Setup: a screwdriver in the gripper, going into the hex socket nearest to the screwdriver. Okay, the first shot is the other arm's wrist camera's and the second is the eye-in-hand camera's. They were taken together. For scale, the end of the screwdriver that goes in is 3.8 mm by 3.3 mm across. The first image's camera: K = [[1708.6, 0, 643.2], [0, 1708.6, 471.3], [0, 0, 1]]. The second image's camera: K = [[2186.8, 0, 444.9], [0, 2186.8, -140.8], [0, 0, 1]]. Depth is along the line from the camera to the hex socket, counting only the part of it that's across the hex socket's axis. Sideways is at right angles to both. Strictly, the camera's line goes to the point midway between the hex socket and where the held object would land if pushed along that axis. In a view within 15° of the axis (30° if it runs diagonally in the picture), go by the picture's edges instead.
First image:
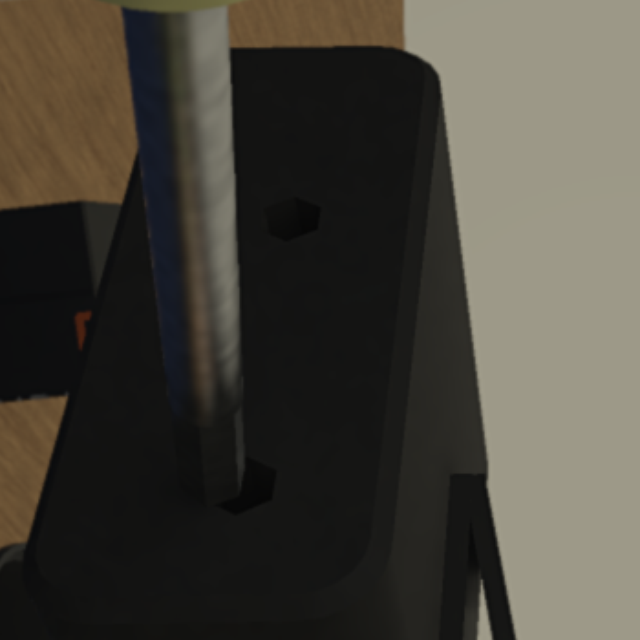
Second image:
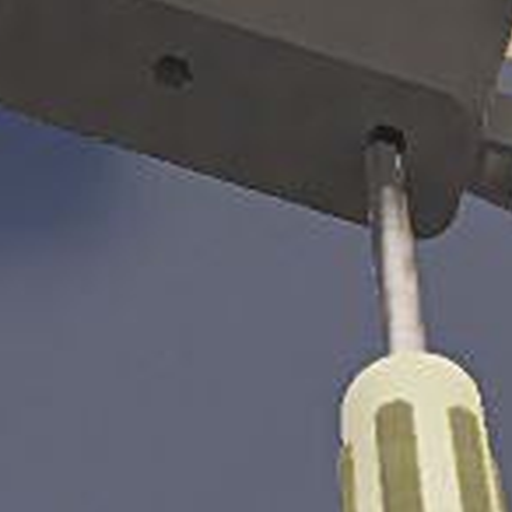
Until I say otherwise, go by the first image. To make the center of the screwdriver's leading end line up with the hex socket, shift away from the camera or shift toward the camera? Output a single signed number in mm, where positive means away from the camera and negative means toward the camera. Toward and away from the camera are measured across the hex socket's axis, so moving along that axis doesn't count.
-0.6

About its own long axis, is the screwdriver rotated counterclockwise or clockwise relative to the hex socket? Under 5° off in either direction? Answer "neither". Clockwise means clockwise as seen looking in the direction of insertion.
neither

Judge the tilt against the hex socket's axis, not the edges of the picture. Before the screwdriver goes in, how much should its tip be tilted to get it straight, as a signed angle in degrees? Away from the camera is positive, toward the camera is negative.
-16°

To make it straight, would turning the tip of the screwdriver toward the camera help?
Yes

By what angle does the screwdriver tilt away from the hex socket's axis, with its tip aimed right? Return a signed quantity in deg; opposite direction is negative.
-6
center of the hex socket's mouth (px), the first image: (241, 485)
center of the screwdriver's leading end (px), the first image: (212, 479)
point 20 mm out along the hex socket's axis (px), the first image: (162, 223)
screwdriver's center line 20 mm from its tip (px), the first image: (197, 291)
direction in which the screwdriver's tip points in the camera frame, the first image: [-0.19, 0.45, 0.88]
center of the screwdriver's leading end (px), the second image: (382, 156)
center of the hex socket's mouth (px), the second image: (386, 141)
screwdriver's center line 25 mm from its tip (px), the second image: (396, 282)
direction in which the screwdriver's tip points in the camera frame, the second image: [-0.08, -0.33, 0.94]
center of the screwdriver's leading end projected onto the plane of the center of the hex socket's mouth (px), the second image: (383, 153)
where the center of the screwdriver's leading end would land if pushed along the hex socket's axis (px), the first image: (214, 485)
